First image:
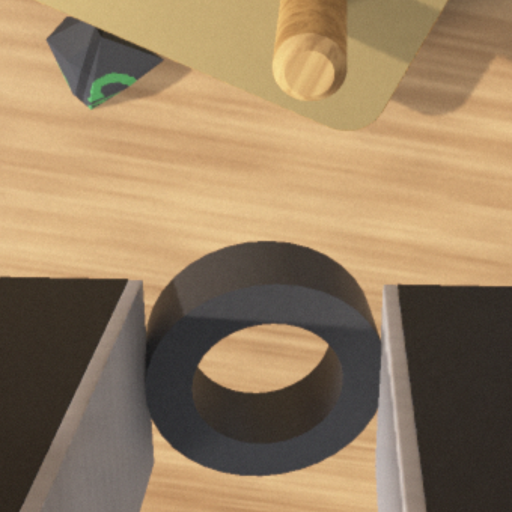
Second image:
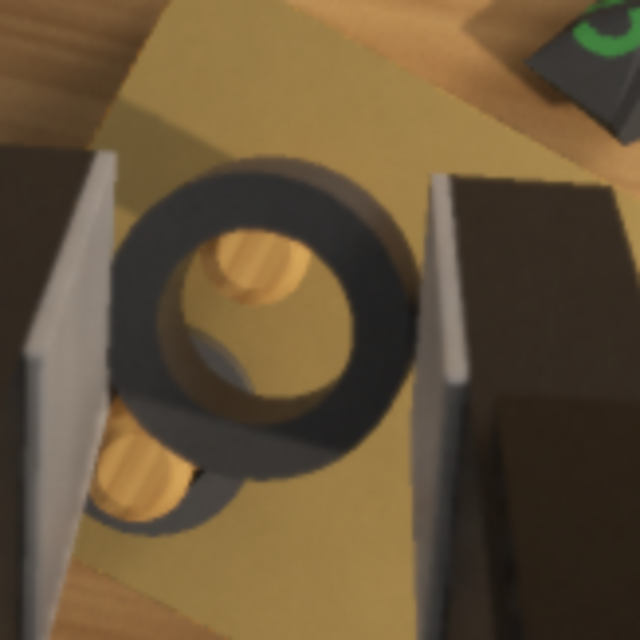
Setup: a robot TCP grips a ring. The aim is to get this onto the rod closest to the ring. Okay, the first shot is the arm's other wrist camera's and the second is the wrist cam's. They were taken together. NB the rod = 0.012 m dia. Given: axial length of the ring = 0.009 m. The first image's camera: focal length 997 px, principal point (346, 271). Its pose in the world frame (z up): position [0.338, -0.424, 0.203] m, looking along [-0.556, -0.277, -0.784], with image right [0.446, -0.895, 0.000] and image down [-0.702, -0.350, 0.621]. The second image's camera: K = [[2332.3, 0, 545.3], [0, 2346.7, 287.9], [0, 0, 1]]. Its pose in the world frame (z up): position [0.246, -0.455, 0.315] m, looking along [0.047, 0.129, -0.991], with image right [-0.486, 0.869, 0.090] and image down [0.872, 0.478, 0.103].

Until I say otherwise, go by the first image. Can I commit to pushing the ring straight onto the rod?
Not yet. Tilt the ring's tail end 9° left and 7° away from the camera, pivoting on its leading end. Move the ring 4 mm right and 2 mm toward the camera. Then push it straight on.
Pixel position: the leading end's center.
(260, 337)
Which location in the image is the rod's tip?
(309, 73)
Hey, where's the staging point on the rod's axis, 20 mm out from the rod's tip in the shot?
(305, 139)
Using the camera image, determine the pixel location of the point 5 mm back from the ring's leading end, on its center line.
(265, 364)
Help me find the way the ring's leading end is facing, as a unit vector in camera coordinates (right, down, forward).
[-0.16, -0.53, 0.83]
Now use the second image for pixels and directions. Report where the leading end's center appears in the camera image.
(275, 305)
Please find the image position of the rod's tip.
(254, 252)
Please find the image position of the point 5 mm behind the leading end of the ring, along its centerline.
(263, 318)
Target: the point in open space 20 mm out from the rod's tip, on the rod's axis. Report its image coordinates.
(247, 270)
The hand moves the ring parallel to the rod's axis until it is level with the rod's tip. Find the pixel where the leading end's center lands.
(289, 243)
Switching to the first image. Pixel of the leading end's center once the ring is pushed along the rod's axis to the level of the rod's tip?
(286, 80)
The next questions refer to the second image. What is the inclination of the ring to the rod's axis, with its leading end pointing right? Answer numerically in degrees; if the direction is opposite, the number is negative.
10
